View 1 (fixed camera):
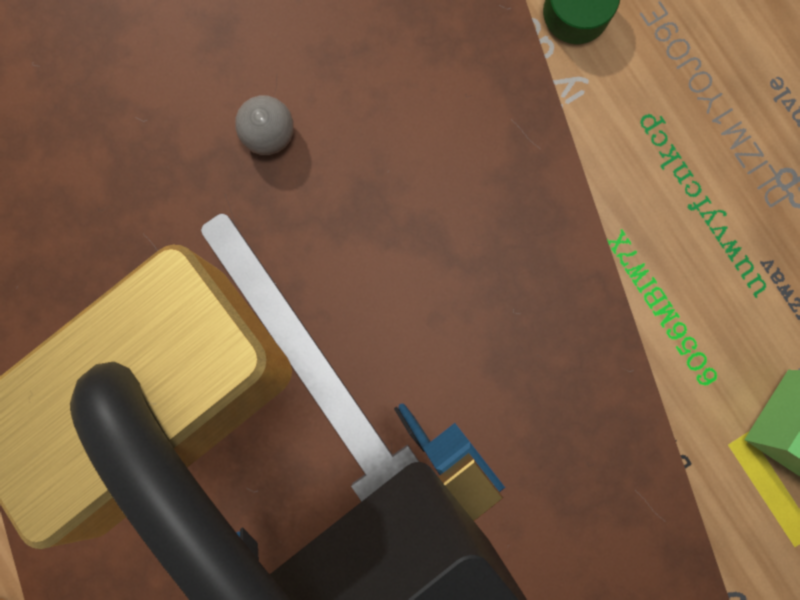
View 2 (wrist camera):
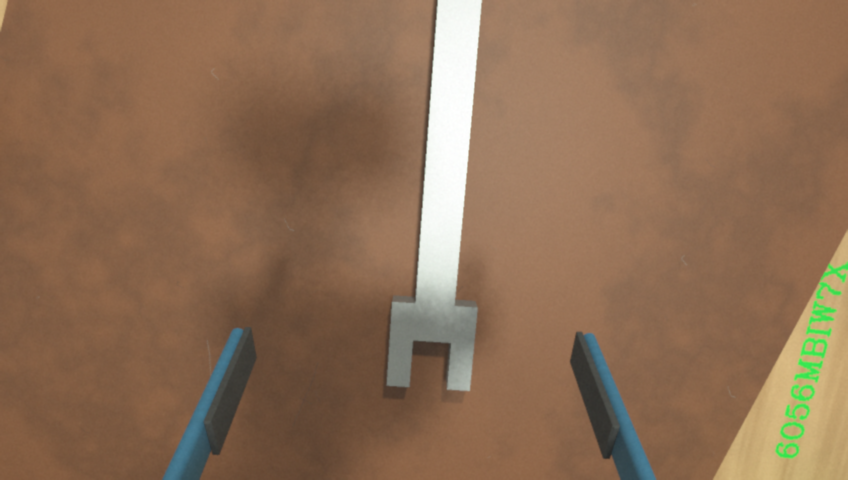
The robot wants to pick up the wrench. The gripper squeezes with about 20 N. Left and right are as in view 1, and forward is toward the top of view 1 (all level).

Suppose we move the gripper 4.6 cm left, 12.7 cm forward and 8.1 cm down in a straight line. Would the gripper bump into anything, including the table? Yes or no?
No
